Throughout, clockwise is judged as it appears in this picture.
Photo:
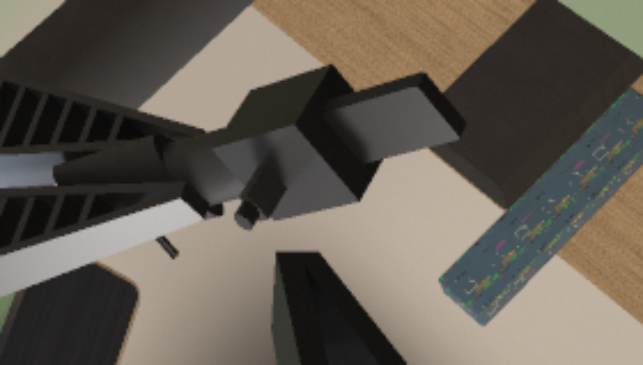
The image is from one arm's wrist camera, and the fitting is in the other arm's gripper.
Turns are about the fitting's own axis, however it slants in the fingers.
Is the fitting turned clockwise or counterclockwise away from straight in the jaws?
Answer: clockwise
